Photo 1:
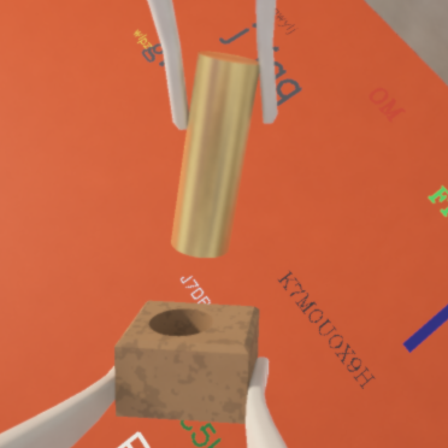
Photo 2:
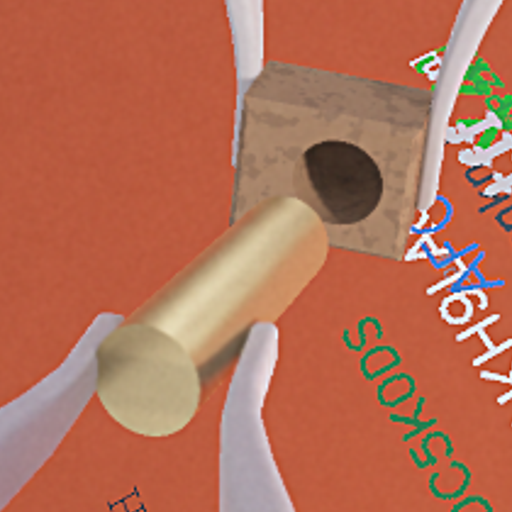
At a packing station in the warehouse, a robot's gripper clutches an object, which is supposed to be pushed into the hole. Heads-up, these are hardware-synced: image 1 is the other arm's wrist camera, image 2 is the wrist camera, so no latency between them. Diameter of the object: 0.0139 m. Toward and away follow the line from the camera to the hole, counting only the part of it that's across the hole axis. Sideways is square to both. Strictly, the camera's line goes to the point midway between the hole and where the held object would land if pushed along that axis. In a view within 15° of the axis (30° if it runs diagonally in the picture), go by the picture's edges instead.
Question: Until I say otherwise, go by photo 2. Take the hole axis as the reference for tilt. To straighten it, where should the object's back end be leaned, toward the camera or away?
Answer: It should be leaned away from the camera.

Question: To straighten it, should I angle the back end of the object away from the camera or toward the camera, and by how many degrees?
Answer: Away from the camera, 2.7 degrees

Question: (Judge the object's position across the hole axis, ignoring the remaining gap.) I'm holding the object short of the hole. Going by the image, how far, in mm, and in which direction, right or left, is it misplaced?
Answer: 3.8 mm, left

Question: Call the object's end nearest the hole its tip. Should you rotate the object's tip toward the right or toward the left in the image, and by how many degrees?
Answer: Toward the left, 9.6°

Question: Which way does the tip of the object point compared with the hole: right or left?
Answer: Right

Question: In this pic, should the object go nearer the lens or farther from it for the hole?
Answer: Nearer

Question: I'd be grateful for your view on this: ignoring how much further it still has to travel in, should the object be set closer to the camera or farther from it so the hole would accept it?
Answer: closer

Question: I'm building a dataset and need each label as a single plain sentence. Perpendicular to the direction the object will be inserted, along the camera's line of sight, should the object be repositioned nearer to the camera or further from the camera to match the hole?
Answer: It should be repositioned nearer to the camera.
